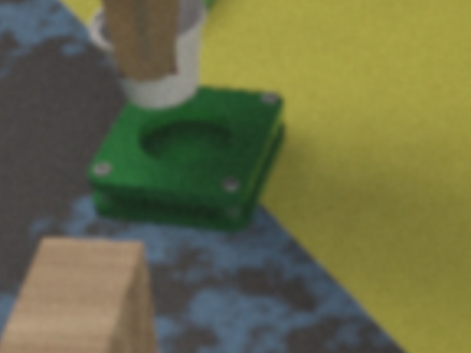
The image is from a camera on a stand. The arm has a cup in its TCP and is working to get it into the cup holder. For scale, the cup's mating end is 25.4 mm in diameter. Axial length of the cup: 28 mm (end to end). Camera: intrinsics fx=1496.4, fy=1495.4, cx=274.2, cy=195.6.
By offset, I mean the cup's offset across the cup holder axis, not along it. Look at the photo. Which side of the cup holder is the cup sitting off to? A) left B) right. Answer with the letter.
A
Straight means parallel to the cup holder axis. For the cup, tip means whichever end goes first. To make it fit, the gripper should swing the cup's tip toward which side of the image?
Left
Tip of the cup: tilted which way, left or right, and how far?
5° to the right
